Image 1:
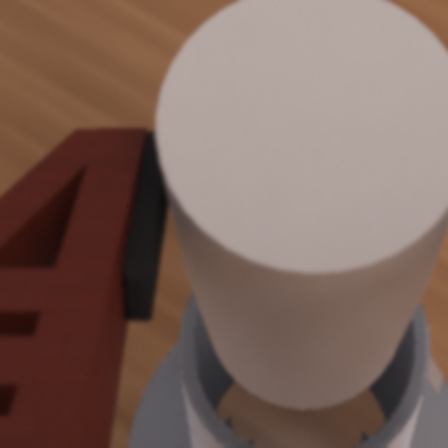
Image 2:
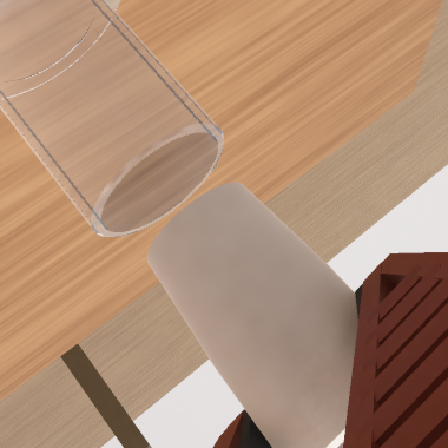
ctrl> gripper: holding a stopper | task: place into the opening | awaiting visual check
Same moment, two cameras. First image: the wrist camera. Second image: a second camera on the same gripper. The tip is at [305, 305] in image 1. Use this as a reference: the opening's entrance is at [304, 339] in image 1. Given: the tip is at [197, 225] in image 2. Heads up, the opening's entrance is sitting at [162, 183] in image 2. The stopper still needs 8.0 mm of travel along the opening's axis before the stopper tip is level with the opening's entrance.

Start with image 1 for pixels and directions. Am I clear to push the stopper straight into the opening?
Yes. It's lined up and straight, so push it straight in.
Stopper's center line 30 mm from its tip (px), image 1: [313, 133]
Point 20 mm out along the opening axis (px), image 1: [309, 246]
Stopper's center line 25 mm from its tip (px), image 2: [320, 372]
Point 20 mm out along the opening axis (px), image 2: [253, 293]
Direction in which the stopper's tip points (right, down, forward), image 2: [-0.66, -0.67, 0.34]
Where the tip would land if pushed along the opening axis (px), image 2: [162, 182]
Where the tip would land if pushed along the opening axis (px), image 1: [303, 340]
